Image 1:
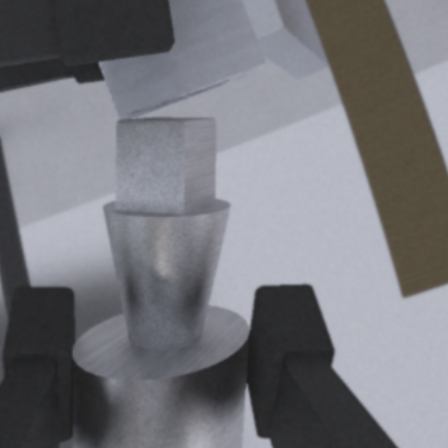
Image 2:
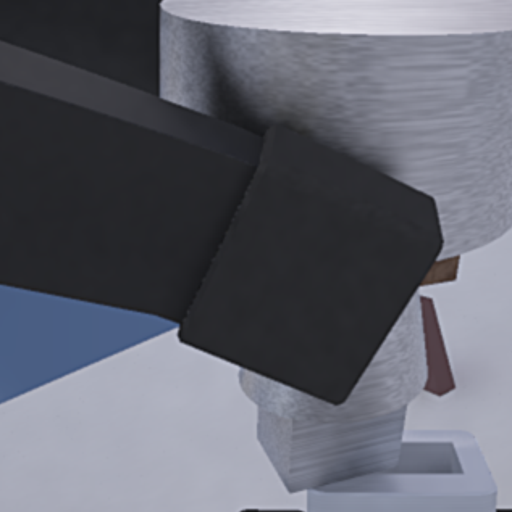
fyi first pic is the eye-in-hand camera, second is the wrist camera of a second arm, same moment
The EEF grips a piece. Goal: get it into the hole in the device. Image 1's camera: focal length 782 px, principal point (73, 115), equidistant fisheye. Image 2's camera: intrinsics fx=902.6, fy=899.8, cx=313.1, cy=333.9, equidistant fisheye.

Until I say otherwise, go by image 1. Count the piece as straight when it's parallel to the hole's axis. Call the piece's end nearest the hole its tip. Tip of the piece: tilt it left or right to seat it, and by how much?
Left by 20.4°
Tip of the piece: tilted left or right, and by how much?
Right by 20.4°
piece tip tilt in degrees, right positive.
20.4
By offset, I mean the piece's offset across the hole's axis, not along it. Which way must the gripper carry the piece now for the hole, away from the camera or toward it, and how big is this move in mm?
Away from the camera, 11.2 mm.
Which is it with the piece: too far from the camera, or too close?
Too close to the camera, 11.2 mm.
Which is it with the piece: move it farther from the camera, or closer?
Move it farther from the camera, 11.2 mm.
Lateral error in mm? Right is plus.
-5.3 mm
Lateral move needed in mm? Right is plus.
5.3 mm
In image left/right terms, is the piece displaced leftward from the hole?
Yes
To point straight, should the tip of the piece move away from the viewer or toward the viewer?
away
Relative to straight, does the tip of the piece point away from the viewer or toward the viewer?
toward
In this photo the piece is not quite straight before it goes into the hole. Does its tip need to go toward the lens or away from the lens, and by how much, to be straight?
Away from the lens, 2.4°
